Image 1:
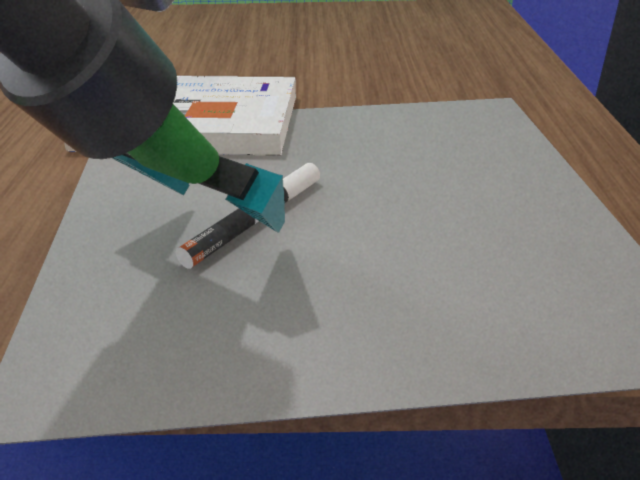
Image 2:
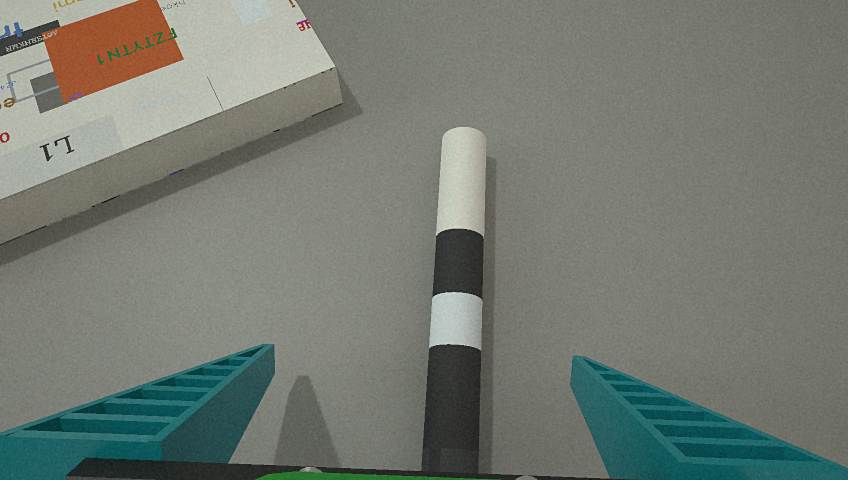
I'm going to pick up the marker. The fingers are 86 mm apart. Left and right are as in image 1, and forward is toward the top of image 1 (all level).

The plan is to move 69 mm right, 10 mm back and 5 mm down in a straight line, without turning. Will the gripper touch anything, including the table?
Yes
